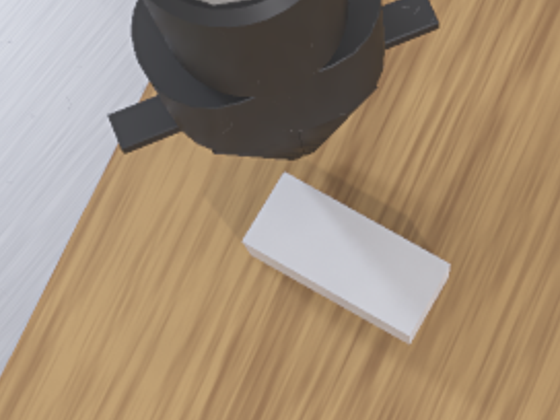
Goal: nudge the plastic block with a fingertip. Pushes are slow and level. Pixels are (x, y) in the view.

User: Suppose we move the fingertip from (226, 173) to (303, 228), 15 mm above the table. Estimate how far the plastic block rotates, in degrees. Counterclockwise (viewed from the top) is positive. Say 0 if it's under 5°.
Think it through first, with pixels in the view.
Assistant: In the view, it goes mostly right.
The center of mass is at (347, 259).
The push's line passes through the center of mass.
Pushing right, through the center of mass, slides it with almost no turn.
Answer: 0
